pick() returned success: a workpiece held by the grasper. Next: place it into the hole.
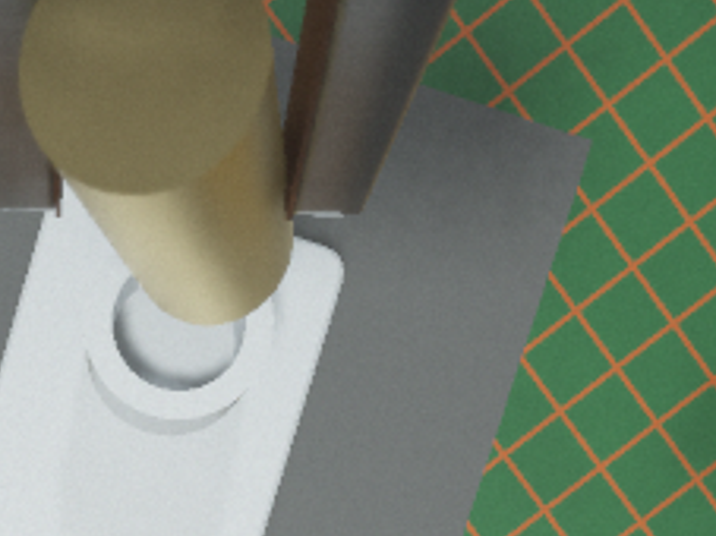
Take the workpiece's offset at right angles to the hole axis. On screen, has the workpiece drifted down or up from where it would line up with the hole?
Up
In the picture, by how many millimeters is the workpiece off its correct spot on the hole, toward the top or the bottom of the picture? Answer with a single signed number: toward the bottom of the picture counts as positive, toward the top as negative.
-2 mm
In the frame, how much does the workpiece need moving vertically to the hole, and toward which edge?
2 mm, toward the bottom edge
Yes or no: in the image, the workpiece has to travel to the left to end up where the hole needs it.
Yes
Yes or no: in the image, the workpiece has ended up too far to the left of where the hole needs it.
No
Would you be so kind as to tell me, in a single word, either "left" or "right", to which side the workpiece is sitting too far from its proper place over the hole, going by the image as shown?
right
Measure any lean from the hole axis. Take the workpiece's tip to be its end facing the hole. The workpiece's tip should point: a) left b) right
a
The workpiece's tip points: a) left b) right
b
